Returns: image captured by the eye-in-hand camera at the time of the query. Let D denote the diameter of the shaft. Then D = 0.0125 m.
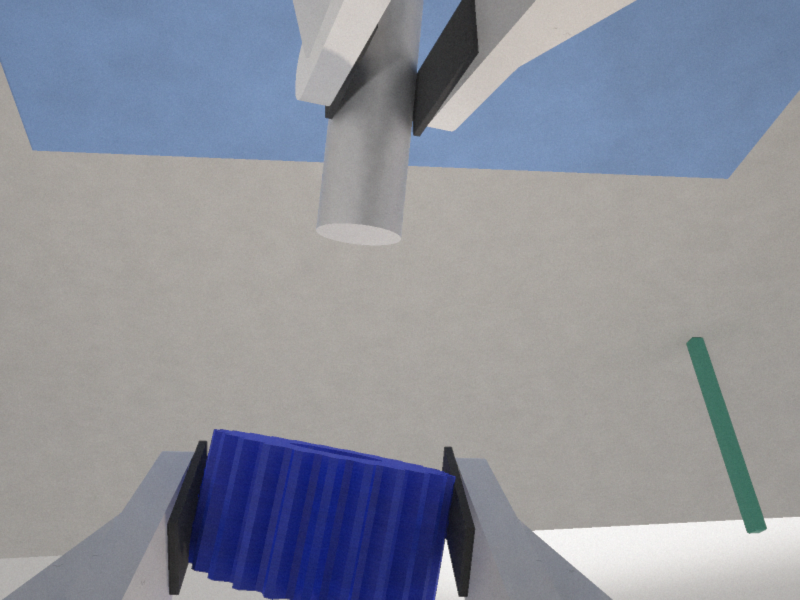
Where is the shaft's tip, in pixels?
(358, 234)
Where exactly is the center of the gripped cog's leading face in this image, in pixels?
(336, 452)
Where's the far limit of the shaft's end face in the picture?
(357, 244)
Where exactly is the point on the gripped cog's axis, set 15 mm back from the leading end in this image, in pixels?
(313, 564)
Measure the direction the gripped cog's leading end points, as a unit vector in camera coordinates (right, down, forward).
[0.19, -0.97, 0.17]
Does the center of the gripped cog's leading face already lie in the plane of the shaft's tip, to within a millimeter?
no
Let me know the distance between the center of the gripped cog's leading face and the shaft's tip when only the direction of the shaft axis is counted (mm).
31 mm
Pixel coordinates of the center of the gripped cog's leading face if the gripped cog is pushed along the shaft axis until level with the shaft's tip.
(358, 232)
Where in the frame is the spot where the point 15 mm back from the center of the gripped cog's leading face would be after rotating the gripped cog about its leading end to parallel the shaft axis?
(324, 565)
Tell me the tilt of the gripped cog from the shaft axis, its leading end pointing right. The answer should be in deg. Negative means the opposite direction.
6
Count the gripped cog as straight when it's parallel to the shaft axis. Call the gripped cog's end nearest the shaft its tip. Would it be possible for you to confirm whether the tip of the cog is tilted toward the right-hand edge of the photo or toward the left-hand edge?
It is tilted toward the right-hand edge.
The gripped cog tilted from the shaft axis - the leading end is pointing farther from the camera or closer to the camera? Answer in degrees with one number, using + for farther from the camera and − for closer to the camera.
1
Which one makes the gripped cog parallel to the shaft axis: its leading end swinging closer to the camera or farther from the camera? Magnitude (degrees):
closer, 1°
